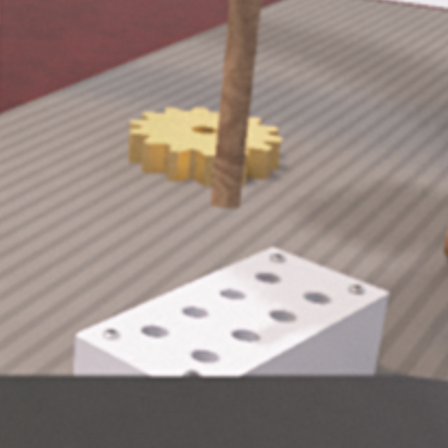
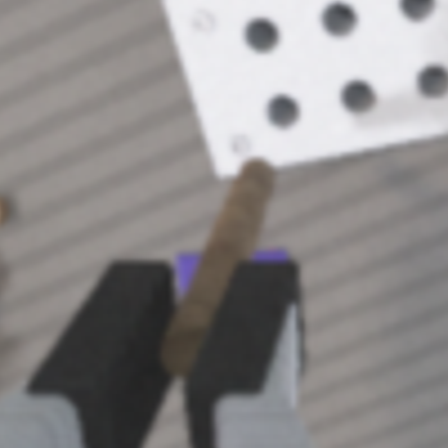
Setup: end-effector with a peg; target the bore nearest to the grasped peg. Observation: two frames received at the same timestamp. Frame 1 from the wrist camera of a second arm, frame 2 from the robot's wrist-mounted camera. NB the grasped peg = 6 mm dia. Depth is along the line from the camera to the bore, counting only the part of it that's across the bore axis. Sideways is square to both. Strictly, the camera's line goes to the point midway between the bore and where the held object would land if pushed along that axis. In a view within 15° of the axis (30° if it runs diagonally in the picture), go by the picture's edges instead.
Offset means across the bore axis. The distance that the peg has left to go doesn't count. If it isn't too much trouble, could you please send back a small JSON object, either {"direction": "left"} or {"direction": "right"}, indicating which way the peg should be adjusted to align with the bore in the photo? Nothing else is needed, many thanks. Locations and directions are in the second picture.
{"direction": "left"}
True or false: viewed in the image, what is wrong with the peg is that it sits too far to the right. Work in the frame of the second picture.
True
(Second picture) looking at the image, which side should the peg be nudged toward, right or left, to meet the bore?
left
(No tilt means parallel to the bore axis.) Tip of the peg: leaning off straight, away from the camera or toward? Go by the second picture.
Away
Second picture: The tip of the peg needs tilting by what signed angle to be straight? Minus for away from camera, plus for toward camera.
+7°
